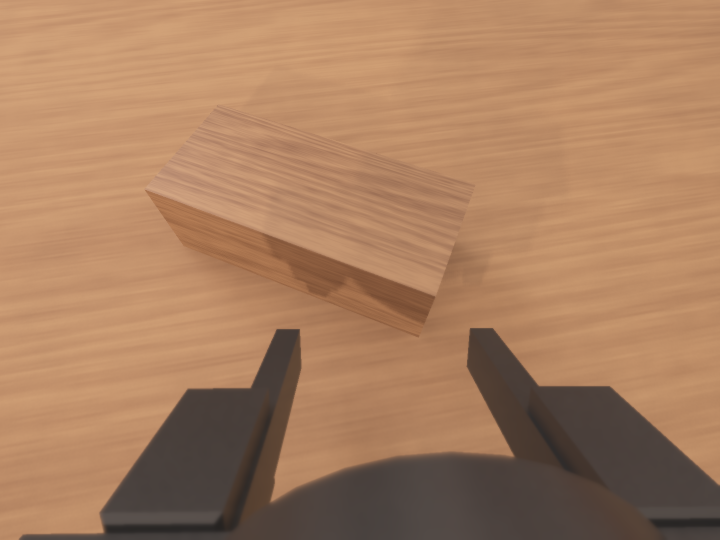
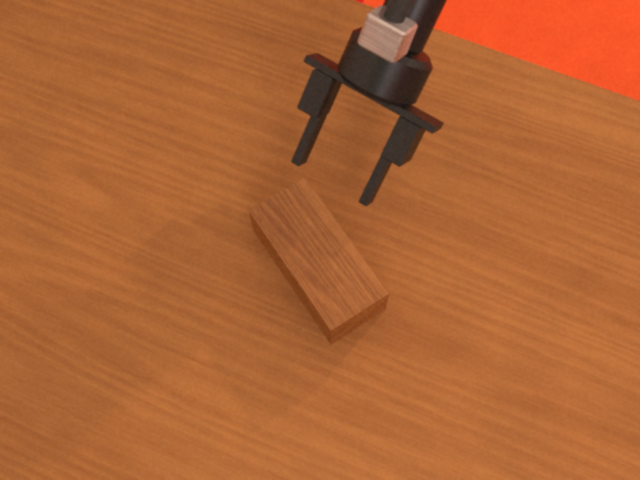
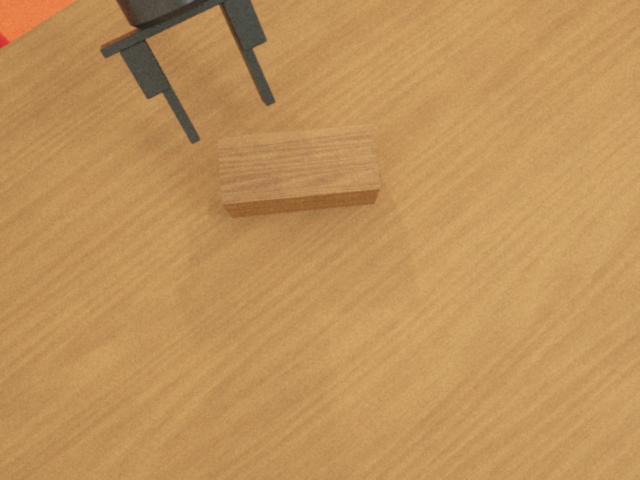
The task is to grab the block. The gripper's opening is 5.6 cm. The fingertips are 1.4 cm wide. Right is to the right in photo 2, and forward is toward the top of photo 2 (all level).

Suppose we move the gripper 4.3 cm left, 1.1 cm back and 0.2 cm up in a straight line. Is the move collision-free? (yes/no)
no
